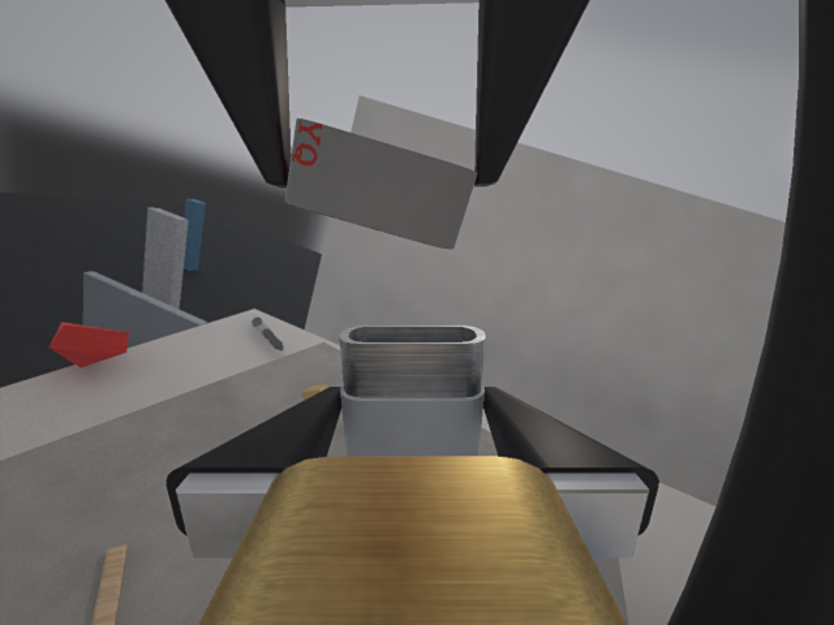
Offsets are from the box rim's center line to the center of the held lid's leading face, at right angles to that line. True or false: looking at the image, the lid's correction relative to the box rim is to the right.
True
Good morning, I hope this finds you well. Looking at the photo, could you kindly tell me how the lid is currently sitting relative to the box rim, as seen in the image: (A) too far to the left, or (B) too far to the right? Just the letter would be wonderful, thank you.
A
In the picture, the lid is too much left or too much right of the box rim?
Too much left
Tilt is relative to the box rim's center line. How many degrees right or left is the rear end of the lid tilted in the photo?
15° right.
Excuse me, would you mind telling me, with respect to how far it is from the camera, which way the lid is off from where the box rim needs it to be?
Too far from the camera
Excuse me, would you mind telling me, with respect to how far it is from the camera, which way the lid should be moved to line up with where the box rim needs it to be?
Nearer the camera
